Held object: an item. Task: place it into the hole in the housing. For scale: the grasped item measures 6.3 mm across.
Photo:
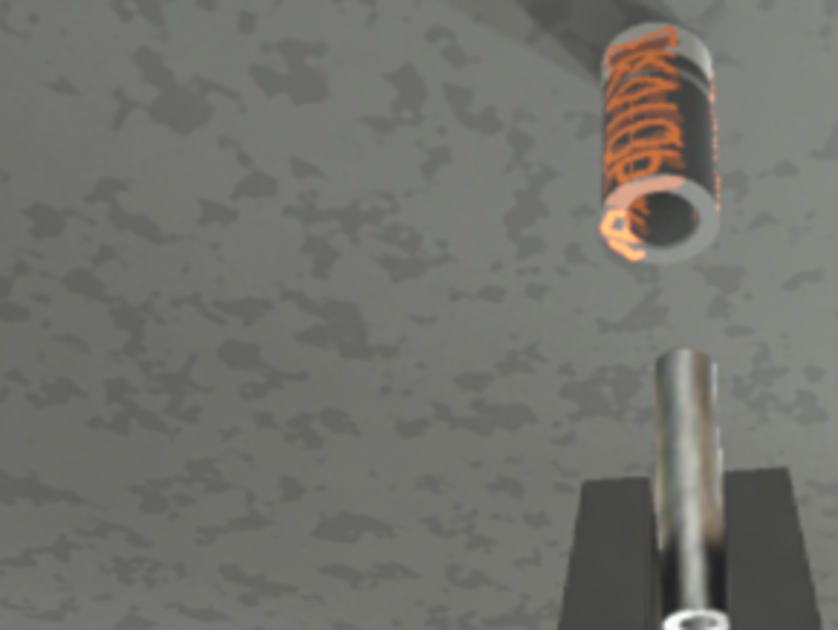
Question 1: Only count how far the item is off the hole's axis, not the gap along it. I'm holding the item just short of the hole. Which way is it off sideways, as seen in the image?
Right.
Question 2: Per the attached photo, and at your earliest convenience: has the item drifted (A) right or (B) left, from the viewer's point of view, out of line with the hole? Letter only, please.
A
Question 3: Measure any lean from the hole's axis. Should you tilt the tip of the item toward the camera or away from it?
away
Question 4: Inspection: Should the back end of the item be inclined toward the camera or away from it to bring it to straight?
The back end should be inclined 6° toward the camera.
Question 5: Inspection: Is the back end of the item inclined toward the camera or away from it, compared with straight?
The back end is inclined 6° away from the camera.
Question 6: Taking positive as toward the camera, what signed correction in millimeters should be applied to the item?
+3.3 mm
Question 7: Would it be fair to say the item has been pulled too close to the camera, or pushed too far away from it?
pushed
